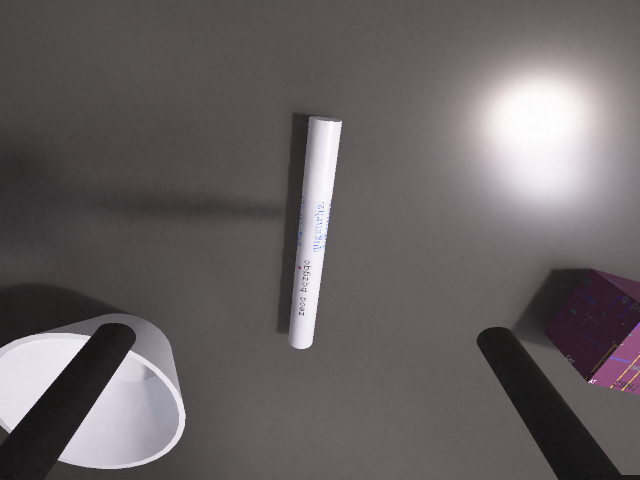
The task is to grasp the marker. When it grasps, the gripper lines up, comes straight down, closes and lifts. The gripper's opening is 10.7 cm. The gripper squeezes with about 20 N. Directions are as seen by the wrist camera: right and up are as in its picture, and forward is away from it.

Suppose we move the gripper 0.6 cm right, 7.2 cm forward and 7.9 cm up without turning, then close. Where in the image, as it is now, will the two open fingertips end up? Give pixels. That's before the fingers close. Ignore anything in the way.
(220, 142) and (426, 147)

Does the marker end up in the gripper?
Yes
